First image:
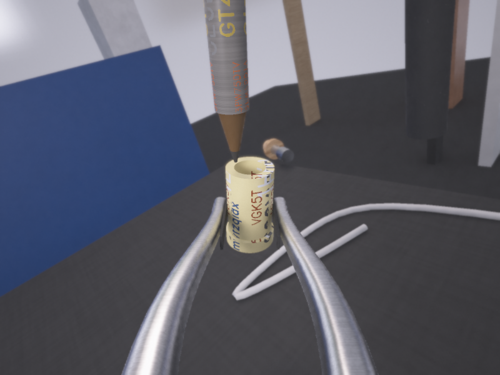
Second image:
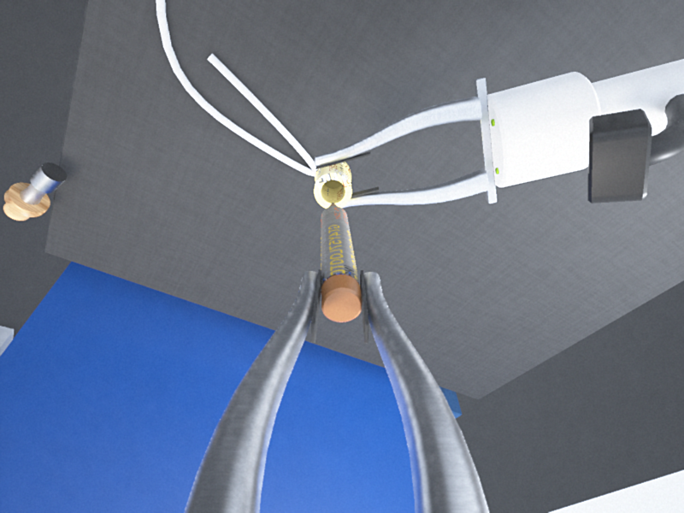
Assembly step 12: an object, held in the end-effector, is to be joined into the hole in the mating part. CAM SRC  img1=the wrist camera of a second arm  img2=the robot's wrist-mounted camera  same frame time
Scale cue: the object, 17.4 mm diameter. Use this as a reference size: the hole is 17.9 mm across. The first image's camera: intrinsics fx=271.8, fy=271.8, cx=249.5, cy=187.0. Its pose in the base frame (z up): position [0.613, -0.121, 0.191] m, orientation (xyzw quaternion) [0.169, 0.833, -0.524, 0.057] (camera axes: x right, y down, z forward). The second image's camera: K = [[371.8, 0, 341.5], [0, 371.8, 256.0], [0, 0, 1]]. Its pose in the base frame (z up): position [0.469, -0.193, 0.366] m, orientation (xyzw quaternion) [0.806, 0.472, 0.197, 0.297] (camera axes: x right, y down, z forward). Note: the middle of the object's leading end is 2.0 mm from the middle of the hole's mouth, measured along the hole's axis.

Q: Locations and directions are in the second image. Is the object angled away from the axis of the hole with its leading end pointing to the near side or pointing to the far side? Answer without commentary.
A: Near side

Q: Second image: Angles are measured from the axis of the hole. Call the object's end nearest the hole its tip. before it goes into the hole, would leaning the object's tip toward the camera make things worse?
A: yes

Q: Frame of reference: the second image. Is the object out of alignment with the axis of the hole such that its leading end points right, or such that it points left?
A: Left

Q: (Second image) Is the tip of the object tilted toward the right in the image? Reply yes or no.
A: no

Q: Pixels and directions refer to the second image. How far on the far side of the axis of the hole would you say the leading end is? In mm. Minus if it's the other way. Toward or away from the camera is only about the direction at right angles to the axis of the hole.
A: 8.3

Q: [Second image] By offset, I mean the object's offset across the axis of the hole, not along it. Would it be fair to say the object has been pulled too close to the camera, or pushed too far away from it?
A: pushed

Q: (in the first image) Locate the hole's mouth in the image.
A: [250, 167]

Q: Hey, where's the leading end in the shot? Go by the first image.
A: [235, 161]

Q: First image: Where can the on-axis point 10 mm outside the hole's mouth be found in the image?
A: [250, 150]

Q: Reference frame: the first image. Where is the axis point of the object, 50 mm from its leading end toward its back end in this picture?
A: [229, 65]

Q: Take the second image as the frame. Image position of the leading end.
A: [332, 203]

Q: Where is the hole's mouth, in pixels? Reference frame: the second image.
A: [333, 191]

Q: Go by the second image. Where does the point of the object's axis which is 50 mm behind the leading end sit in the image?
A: [335, 230]

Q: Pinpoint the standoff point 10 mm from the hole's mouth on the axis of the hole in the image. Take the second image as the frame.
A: [333, 195]

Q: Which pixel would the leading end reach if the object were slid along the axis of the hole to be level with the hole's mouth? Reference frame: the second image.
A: [332, 202]

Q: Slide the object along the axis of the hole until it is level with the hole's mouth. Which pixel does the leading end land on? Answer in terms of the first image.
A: [235, 165]
